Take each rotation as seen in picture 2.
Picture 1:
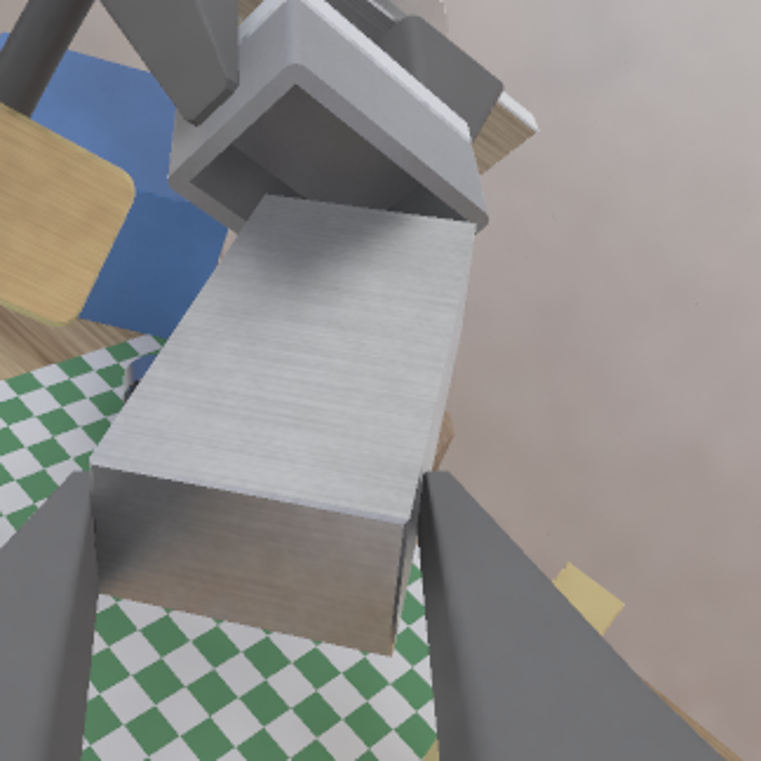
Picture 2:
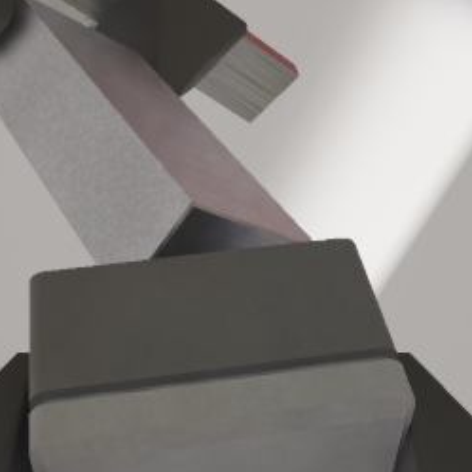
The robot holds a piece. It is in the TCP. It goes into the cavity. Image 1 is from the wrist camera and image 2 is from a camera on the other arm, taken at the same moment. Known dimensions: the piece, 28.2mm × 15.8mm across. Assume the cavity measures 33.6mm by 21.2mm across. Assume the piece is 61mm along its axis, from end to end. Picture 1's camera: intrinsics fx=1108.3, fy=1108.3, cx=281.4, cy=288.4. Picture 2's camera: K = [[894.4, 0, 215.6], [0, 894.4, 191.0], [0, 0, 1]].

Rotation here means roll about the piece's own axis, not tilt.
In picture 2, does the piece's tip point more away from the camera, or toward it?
Toward
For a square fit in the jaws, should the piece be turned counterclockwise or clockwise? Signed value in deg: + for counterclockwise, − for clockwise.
-2
